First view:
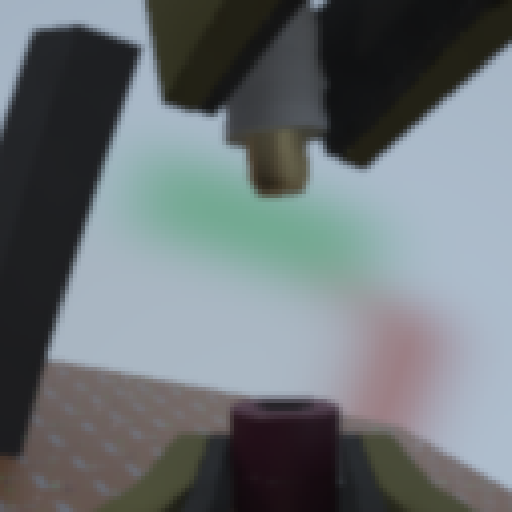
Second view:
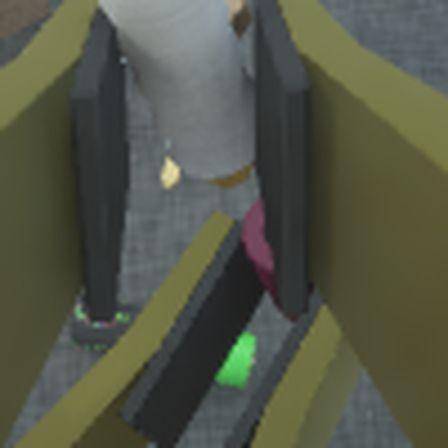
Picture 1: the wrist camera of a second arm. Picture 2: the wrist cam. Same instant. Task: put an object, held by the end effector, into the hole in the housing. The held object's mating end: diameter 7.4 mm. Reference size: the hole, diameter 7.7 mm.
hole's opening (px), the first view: (284, 405)
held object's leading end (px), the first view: (281, 193)
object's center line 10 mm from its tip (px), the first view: (273, 112)
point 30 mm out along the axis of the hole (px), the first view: (284, 167)
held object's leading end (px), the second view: (230, 169)
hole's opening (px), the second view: (287, 228)
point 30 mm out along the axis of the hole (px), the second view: (245, 128)
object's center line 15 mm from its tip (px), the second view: (200, 93)
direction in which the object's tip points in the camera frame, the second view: [0.25, 0.65, 0.72]
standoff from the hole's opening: 27 mm
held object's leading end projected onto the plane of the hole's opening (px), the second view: (270, 253)
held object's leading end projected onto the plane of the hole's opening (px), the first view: (281, 412)
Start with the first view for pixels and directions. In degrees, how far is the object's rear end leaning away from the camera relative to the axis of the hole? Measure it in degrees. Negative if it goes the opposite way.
6.8
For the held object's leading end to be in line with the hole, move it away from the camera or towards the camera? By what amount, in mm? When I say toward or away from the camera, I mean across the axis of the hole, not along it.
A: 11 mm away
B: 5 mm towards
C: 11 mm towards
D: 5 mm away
D
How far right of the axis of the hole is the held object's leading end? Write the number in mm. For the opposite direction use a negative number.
0
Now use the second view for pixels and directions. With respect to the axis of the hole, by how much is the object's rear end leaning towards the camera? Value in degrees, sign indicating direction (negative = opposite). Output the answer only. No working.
-8.1
